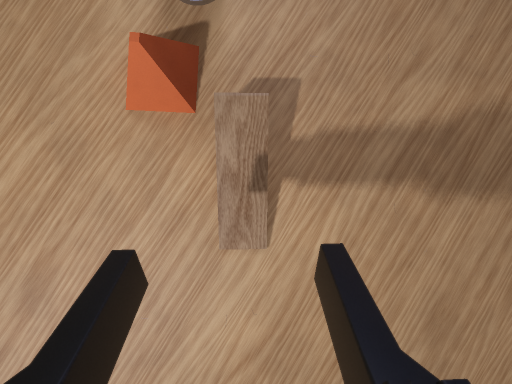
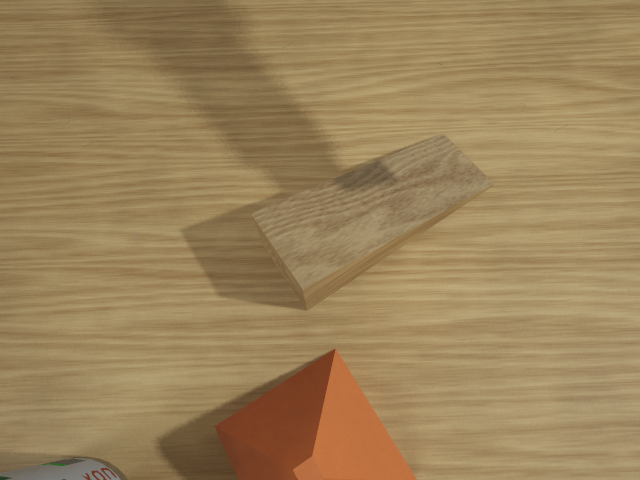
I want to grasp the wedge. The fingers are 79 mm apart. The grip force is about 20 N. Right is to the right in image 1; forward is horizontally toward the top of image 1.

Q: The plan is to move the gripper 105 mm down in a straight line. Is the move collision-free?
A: No
